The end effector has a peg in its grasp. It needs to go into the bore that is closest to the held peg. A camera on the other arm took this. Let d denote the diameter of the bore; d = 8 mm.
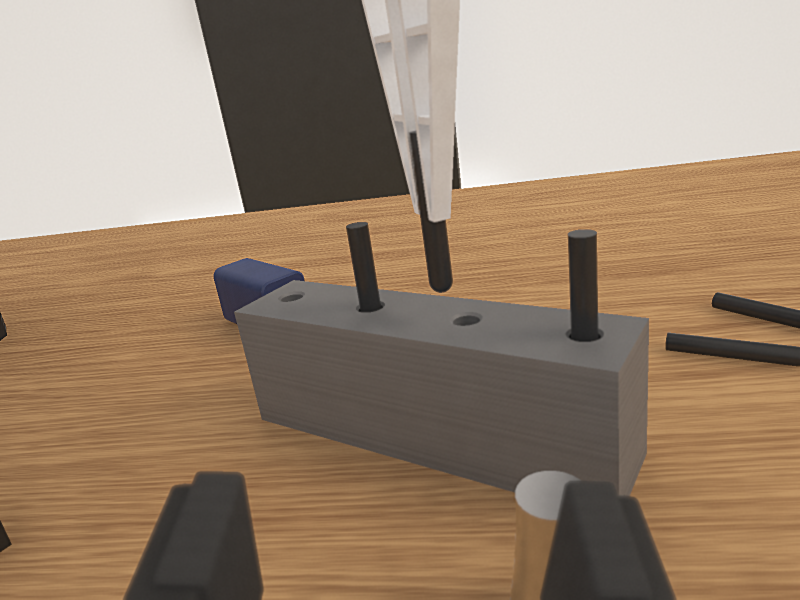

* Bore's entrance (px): (466, 318)
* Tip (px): (442, 291)
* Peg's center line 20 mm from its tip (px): (433, 223)
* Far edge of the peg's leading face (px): (442, 289)
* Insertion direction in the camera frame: [0.13, 0.92, 0.37]
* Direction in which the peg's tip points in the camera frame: [0.14, 0.93, 0.35]
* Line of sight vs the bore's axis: 66°
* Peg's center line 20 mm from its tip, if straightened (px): (434, 224)
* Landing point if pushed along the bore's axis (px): (445, 321)

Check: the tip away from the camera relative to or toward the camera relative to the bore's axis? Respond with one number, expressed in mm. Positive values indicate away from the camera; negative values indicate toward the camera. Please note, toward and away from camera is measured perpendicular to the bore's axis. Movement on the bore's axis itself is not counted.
-0.7

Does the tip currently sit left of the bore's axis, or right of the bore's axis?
Left

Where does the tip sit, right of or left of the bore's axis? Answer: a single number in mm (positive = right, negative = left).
-5.9
